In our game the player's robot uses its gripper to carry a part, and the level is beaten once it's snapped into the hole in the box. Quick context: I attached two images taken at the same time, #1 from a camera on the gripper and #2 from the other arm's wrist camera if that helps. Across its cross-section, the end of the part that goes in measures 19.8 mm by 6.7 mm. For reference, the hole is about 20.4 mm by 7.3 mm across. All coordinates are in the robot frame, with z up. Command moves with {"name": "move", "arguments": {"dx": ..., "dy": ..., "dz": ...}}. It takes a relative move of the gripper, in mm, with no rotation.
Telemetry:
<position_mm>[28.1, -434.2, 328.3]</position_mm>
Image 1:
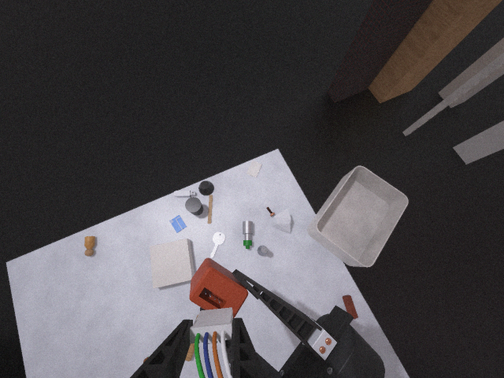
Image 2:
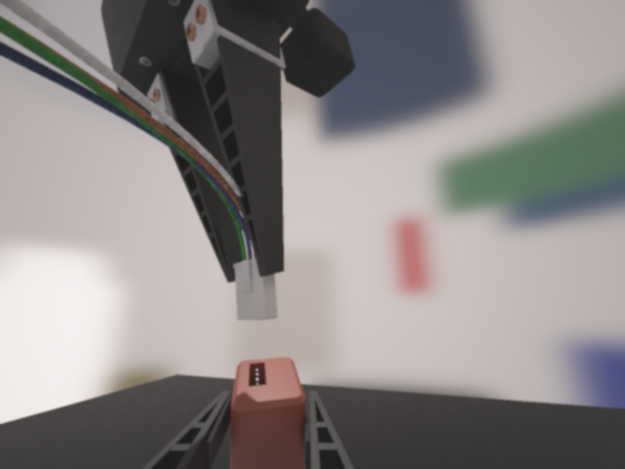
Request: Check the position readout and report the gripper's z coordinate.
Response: 328.3 mm
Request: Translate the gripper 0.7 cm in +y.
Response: {"name": "move", "arguments": {"dx": 0.0, "dy": 7.0, "dz": 0.0}}
